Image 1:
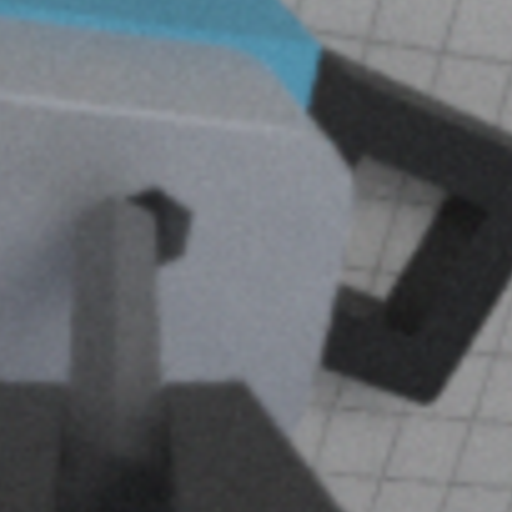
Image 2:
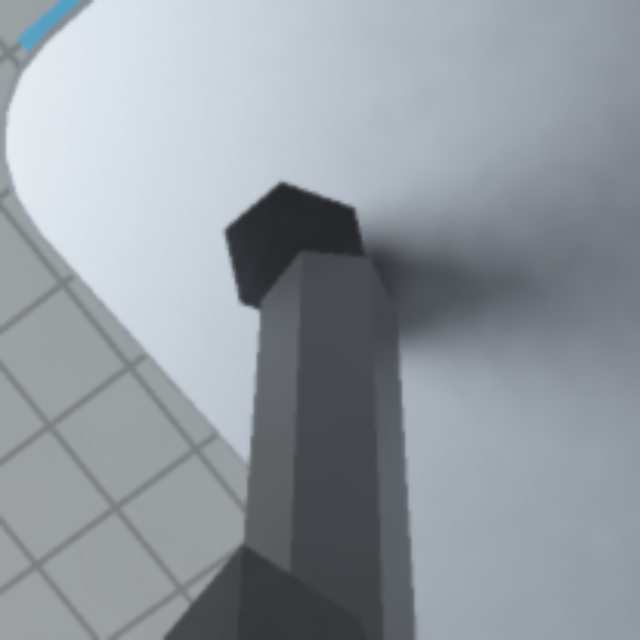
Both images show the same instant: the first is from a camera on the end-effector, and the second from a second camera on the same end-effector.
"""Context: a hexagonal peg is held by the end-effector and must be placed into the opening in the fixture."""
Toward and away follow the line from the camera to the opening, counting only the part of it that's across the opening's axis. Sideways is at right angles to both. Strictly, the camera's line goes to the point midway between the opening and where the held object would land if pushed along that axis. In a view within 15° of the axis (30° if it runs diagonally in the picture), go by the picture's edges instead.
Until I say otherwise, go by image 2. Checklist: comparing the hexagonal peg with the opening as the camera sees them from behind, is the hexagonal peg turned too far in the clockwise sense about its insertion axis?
No
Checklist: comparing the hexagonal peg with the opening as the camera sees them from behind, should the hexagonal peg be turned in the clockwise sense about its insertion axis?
Yes
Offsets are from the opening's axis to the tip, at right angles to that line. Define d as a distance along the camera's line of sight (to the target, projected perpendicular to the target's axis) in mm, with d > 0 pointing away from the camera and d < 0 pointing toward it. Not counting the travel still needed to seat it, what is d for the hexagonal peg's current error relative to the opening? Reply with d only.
1.6
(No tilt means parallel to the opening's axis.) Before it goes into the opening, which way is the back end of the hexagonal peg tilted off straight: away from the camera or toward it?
The back end is tilted 5° away from the camera.
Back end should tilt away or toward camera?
toward
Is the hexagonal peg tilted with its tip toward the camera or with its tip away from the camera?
It's tilted 5° with its tip toward the camera.
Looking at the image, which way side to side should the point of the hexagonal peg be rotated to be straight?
Right
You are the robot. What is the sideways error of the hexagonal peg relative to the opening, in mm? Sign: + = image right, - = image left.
+2.9 mm
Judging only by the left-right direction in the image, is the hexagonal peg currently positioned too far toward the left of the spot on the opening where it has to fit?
No
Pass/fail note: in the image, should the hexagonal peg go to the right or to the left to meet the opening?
To the left
